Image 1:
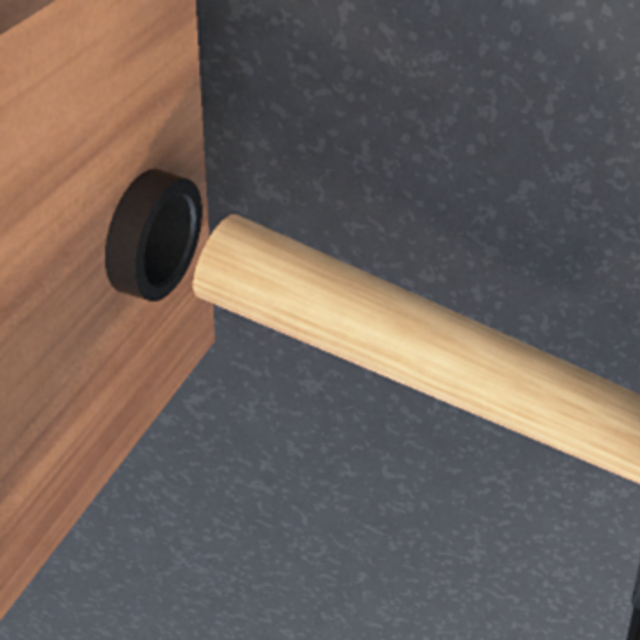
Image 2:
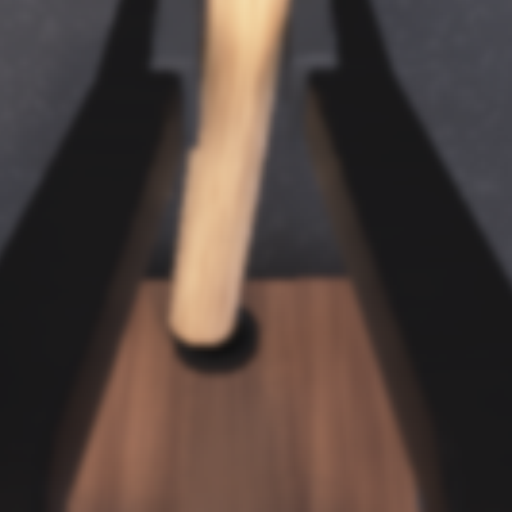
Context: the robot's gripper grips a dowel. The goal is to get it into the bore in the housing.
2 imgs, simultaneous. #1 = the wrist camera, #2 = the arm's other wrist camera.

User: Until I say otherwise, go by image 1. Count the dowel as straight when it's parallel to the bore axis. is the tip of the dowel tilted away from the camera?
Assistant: no
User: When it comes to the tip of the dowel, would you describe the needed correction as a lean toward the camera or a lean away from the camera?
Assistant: Away
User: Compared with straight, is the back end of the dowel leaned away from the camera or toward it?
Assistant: Away from the camera
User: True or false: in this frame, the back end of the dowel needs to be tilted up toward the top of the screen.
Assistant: True
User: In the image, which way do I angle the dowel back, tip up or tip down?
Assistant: Tip down
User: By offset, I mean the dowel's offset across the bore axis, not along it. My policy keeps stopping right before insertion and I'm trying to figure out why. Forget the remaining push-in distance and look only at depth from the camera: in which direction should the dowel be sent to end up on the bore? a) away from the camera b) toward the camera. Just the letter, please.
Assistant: a
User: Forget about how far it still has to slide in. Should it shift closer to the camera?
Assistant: No
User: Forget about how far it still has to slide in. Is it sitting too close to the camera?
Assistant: Yes
